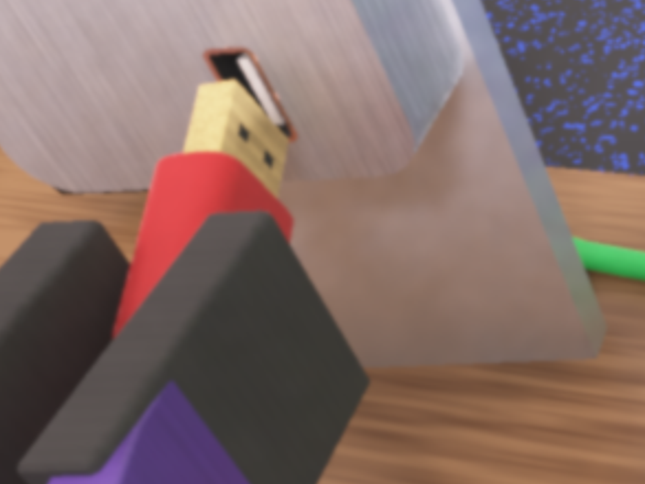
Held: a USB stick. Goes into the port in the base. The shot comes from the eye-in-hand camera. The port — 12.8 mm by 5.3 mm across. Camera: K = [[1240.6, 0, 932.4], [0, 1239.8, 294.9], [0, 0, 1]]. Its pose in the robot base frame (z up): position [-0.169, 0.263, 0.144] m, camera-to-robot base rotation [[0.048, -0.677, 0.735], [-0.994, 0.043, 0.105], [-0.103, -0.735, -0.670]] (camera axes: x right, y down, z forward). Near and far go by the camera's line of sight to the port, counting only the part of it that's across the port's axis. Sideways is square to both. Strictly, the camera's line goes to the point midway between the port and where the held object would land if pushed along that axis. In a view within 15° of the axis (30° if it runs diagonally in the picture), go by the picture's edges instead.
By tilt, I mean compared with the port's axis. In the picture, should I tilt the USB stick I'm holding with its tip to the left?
No
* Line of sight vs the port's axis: 45 degrees
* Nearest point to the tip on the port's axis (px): (239, 111)
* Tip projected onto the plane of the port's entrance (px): (257, 98)
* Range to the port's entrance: 17.9 cm
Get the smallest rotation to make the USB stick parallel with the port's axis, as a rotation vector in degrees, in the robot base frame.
[0, 17, -7]
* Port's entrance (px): (251, 96)
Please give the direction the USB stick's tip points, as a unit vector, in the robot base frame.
[0.95, 0.13, 0.30]
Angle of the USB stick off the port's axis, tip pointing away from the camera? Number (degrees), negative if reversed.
-5
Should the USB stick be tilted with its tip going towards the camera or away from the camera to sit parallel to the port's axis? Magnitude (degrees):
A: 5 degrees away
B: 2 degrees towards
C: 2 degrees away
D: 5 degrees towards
A
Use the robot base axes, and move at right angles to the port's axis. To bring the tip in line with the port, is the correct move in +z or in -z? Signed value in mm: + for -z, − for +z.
-0.2
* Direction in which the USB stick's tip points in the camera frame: [-0.11, -0.85, 0.51]
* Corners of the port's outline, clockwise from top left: (206, 54), (247, 51), (294, 137), (255, 139)
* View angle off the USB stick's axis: 53 degrees
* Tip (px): (246, 112)
